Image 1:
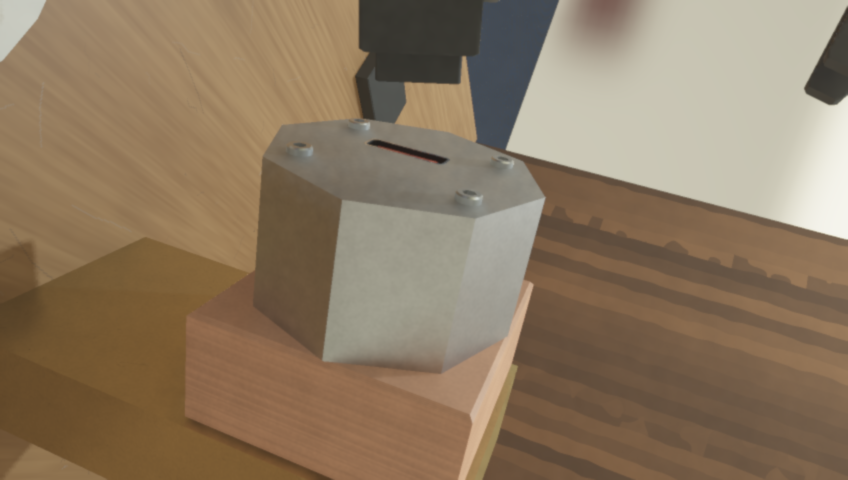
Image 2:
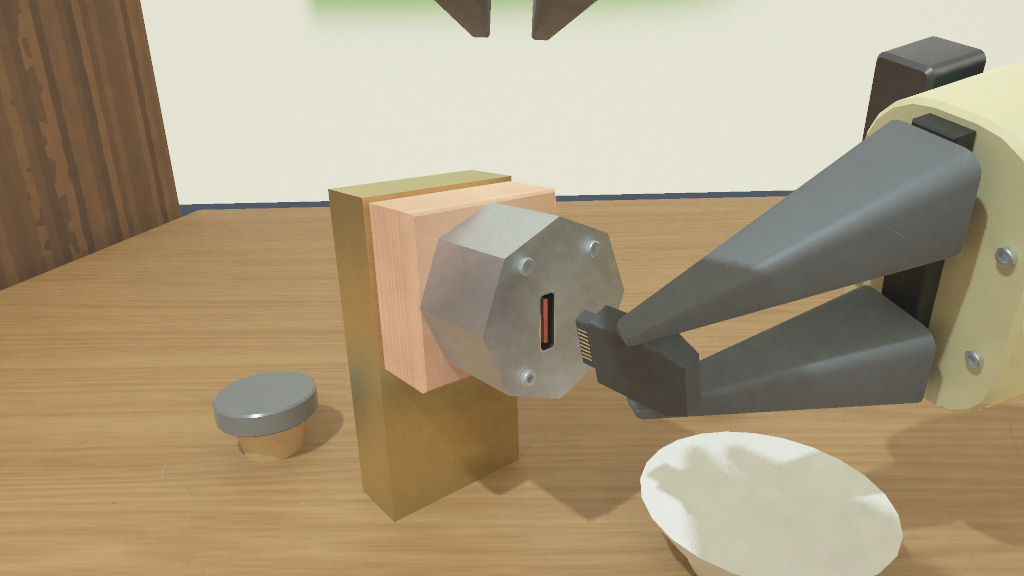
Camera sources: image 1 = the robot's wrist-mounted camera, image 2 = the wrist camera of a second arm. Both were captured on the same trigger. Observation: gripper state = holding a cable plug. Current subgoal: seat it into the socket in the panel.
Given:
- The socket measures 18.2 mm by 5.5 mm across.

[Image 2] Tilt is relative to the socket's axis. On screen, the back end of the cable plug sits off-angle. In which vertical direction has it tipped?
Down
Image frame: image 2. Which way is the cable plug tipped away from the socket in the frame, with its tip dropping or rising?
rising
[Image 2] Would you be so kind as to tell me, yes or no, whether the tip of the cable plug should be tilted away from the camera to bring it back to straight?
Yes
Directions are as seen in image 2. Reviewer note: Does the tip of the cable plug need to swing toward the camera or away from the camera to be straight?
The tip needs to swing 8° away from the camera.
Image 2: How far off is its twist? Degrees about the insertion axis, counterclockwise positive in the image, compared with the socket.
+20
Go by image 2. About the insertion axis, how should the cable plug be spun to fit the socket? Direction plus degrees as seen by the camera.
CW 20°
